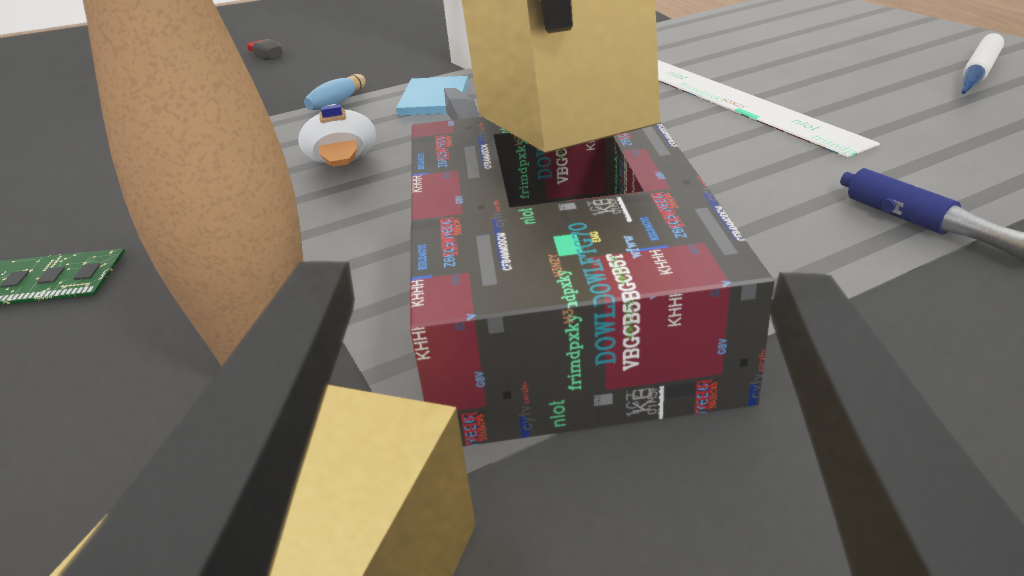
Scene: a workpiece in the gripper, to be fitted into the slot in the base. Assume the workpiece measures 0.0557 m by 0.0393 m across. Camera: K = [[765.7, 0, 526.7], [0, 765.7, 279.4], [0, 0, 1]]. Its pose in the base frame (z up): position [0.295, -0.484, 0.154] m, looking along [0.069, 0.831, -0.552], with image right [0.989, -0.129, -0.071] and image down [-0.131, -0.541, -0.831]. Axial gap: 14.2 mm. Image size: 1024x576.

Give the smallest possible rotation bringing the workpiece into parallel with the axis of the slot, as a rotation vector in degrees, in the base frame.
[7, 2, 0]

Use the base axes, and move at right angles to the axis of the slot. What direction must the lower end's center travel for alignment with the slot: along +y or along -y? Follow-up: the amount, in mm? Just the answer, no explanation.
0.0 mm

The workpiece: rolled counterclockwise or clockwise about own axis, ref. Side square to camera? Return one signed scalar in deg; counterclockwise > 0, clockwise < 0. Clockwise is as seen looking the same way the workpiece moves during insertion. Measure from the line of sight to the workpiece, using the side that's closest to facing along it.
+24

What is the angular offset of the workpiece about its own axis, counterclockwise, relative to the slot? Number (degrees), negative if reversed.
+17

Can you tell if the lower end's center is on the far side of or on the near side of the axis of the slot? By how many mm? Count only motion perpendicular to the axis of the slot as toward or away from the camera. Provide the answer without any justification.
0.2 mm to the far side

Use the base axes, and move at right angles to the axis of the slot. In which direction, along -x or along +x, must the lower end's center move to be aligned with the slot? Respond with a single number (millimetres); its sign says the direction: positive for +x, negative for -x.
-1.3

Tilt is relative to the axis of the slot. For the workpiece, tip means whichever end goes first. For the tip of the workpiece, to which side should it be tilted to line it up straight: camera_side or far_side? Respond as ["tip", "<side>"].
["tip", "far_side"]

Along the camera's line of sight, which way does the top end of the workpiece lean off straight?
Away from the camera

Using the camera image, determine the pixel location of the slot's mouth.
(561, 160)

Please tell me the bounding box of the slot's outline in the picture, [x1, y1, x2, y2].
[493, 121, 644, 207]

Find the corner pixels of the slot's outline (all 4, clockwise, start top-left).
(493, 134), (605, 121), (644, 191), (509, 207)

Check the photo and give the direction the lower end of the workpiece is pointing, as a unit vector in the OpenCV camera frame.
[0.12, 0.88, 0.45]

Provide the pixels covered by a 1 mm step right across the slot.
2.9

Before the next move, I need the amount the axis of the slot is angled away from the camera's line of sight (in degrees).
65

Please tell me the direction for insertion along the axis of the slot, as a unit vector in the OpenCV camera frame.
[0.07, 0.83, 0.55]

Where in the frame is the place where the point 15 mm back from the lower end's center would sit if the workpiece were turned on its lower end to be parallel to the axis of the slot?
(561, 75)
